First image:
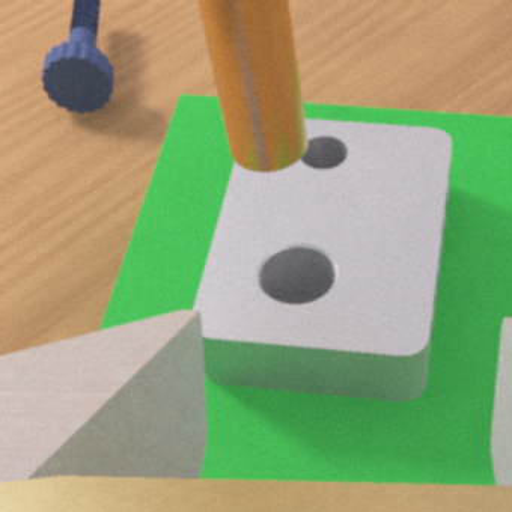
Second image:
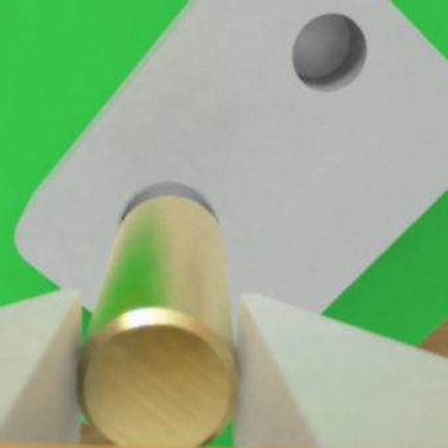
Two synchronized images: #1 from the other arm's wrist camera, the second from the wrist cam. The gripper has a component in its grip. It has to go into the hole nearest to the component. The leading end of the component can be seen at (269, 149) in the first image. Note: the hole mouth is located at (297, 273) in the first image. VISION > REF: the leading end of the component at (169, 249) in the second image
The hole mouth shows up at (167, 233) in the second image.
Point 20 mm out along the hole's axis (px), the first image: (292, 222)
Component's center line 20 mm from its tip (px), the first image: (258, 83)
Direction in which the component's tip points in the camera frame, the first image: [0.07, 0.56, 0.83]
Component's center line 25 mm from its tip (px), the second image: (165, 293)
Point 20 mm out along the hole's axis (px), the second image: (167, 263)
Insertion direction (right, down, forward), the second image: [0.01, -0.46, 0.89]
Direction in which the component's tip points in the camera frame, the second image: [0.04, -0.42, 0.91]
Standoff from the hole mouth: 38.5 mm
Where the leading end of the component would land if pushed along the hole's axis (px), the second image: (169, 193)
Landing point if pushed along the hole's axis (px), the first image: (282, 253)
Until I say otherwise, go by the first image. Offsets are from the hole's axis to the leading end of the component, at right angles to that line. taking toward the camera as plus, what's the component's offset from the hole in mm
-8.2 mm
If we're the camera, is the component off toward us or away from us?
away from us
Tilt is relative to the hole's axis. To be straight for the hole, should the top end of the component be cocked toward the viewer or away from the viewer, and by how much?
Toward the viewer, 2°
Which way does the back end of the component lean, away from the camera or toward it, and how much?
Away from the camera, 2 degrees.
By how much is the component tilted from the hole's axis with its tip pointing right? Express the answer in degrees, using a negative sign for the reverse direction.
3
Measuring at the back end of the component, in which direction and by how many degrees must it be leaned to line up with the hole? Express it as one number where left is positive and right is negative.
-3°
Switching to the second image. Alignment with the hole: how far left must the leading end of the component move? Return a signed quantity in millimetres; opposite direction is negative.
0.4
